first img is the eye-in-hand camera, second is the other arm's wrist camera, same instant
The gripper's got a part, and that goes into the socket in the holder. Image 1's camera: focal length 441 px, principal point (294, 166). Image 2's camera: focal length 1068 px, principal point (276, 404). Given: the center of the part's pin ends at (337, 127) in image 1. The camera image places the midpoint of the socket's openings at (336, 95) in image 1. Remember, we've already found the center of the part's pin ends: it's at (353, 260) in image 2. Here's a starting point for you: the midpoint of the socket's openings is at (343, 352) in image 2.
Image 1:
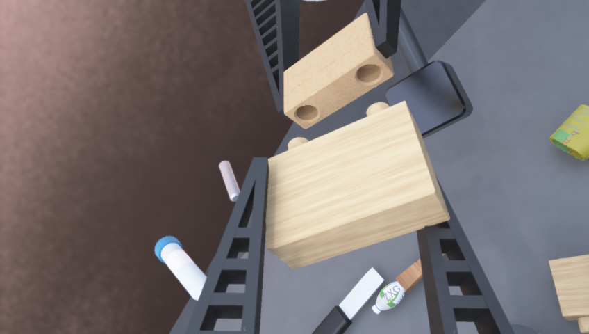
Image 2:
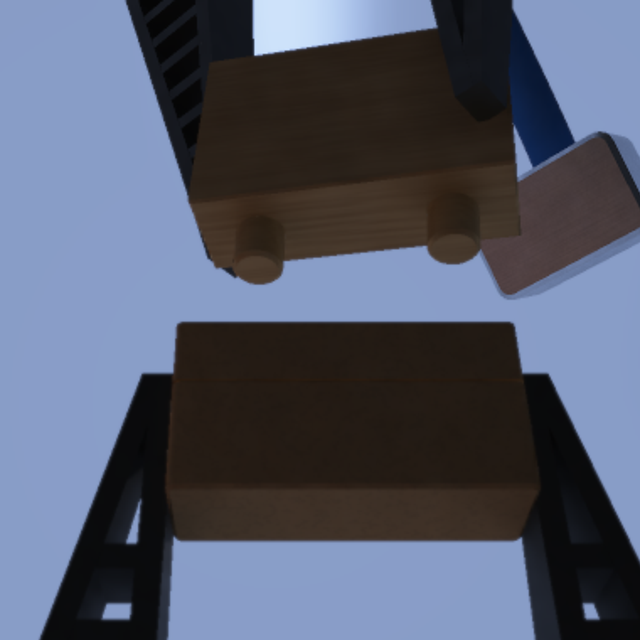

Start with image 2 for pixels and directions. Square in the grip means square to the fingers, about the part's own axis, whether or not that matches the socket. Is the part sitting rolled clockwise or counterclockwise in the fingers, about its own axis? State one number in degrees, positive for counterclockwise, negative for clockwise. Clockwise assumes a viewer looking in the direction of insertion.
28

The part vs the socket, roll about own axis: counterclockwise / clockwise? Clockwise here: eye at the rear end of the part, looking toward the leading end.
clockwise

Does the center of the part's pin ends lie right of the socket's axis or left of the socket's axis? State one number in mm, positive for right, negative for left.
2.1

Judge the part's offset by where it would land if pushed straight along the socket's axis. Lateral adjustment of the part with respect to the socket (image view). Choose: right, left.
Left

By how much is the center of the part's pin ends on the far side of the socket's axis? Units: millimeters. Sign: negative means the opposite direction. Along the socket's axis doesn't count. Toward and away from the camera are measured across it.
5.8

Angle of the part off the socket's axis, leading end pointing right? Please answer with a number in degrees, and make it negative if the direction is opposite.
-4

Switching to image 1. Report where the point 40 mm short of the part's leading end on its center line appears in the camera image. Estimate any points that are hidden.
(356, 232)

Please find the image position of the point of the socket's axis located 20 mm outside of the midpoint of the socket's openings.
(341, 136)

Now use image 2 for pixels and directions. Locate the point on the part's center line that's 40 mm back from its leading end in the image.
(360, 80)

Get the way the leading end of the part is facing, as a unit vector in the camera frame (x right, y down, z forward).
[-0.07, 0.82, -0.57]

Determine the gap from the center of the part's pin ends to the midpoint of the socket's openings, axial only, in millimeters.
21.0 mm

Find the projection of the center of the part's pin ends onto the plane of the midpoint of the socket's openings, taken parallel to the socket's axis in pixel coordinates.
(360, 377)

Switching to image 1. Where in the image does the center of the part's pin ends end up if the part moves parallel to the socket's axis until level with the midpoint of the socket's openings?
(332, 83)
